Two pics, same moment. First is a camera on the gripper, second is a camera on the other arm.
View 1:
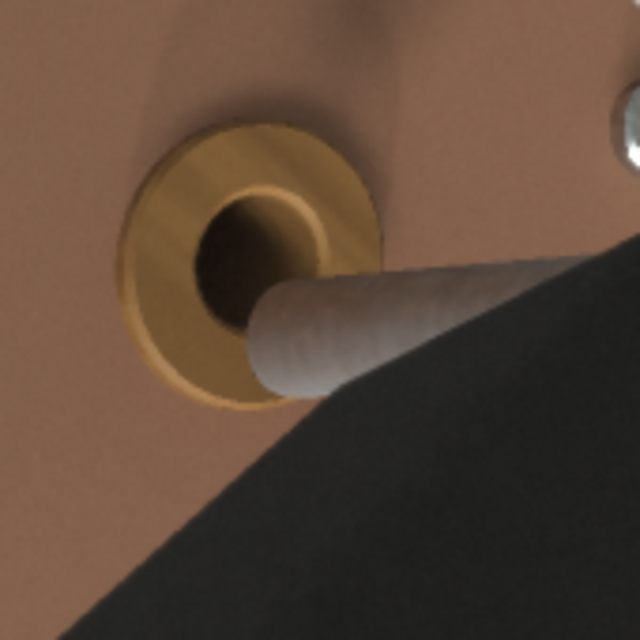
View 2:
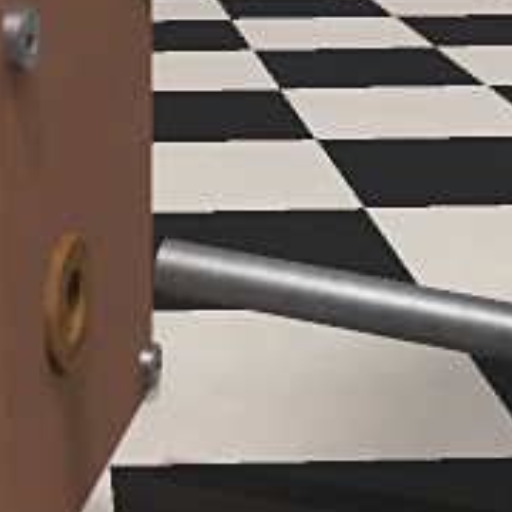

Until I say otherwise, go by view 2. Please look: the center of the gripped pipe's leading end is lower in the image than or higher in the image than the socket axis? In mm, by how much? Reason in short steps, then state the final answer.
Tip at [161, 265], socket at [74, 304]
Gap along the axis ≈ 10.2 mm
Pushed straight in, it lands at [74, 258]
Its miss has a component of 45.7 px up in the image
Scale that way ≈ 8.75 px/mm
Offset = 45.7 / 8.75 = 5.2 mm
So: 5.2 mm higher

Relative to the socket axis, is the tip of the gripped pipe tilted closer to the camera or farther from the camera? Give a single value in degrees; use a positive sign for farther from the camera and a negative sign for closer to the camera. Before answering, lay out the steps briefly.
If it were straight, the gripped pipe would be seen about 78° from end-on
It's seen about 76° from end-on
Its back end leans 78 - 76 = 2° closer to the camera, so its tip points farther from the camera
So: 2

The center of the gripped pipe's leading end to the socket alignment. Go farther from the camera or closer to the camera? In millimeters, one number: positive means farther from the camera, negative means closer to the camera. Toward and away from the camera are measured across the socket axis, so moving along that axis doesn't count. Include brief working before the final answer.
View 2: tip at [161, 265], socket at [74, 304]
View 1: tip at [295, 337], socket at [262, 262]
Let g be the gap along the axis, d the offset away from view 2's camera, and s the offset downward in view 2
s ≈ -5.2 mm
In view 2 it looks 9.3 mm out along the axis: 0.97 g + 0.25 d = 9.3
In view 1 it looks 4.0 mm across the axis (down is positive): -0.88 d - 0.47 s = 4.0
Solving: g = 10.0 mm, d = -1.8 mm
So: 1.8

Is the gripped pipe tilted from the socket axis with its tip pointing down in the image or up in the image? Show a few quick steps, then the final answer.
Tip at [161, 265]
30 mm back along its center line: [432, 316]
If it were straight, that would be at [436, 286]
The difference has a component of 31.2 px down in the image
At about 9.39 px/mm, that's 31.2 / 9.39 = 3.3 mm
Its back end leans asin(3.3 / 30) = 6° that way, so its tip points up in the image
So: Up
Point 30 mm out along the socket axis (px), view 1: [571, 245]
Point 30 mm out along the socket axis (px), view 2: [338, 326]
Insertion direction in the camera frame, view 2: [-0.96, -0.06, 0.27]
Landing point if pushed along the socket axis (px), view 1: [201, 339]

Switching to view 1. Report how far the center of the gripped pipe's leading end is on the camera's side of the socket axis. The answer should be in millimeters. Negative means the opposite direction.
3.7

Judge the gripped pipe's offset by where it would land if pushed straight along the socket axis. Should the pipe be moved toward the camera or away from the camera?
away from the camera
